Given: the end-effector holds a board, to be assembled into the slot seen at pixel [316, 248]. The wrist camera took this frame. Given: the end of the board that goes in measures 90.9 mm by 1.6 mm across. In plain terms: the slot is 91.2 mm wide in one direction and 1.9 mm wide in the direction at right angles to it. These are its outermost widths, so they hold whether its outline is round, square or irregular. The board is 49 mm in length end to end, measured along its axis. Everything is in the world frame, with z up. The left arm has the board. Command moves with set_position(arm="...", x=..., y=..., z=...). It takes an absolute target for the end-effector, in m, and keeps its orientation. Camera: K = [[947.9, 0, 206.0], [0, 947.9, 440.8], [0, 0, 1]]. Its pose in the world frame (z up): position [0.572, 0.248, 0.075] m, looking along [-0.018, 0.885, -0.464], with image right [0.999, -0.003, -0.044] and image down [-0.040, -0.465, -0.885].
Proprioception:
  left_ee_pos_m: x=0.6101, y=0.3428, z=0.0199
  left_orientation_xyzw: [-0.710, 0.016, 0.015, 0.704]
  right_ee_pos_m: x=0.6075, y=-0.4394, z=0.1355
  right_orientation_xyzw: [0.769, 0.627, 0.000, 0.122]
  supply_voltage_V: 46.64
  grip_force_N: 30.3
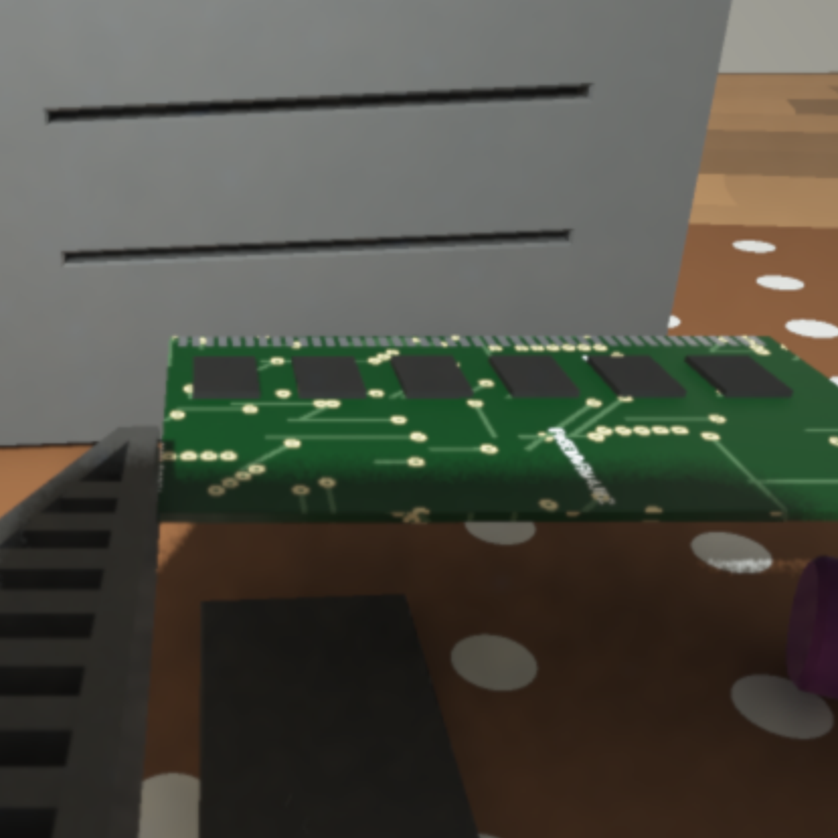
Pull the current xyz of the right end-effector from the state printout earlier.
x=0.6075, y=-0.4394, z=0.1355

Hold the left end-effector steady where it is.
set_position(arm="left", x=0.6101, y=0.3428, z=0.0199)
